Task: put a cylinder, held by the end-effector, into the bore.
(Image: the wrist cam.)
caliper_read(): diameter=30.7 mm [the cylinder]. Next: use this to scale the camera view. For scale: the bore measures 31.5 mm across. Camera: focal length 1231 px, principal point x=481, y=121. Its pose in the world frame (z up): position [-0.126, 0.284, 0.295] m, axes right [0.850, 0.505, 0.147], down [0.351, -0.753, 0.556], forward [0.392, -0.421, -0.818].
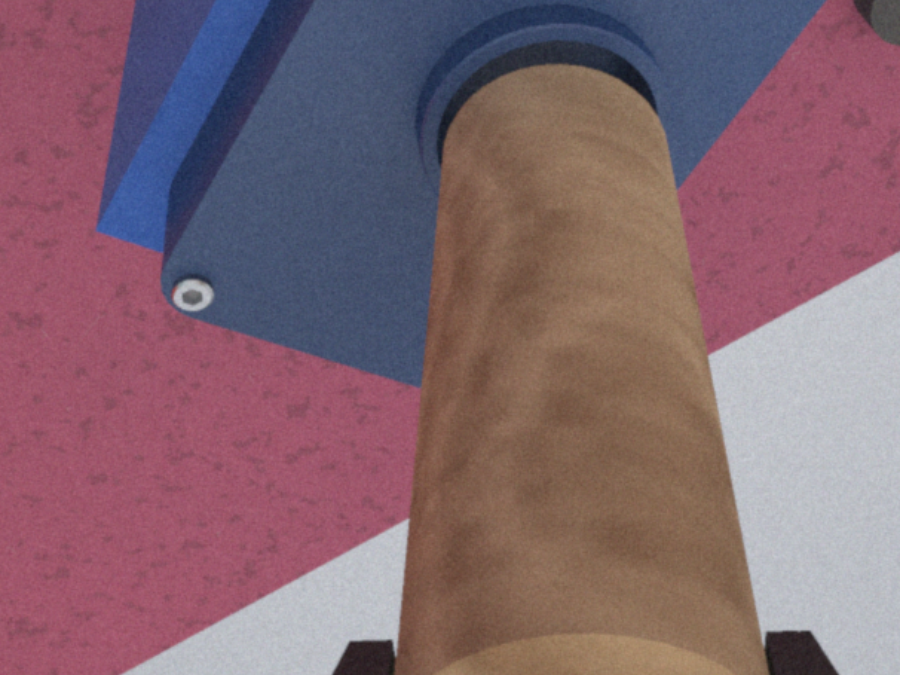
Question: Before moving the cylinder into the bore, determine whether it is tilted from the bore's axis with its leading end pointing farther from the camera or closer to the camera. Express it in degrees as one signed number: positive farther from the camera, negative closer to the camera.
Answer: 5

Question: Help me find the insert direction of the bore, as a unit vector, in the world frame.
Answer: [0.00, 0.00, -1.00]

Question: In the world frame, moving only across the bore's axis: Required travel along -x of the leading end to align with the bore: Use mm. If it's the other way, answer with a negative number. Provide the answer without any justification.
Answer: 0

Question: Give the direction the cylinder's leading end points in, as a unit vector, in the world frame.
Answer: [0.17, 0.05, -0.98]

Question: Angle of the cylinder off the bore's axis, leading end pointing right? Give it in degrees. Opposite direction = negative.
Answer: 9

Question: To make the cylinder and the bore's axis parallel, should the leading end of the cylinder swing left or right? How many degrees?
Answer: Left, 9 degrees
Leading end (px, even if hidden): x=554, y=154
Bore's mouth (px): x=548, y=138
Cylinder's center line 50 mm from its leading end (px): x=567, y=423
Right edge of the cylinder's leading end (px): x=649, y=131
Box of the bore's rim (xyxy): [437, 40, 658, 226]
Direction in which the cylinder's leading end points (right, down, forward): [0.03, -0.53, 0.85]
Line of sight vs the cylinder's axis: 33 degrees
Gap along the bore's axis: 4 mm
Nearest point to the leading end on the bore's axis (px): x=554, y=155
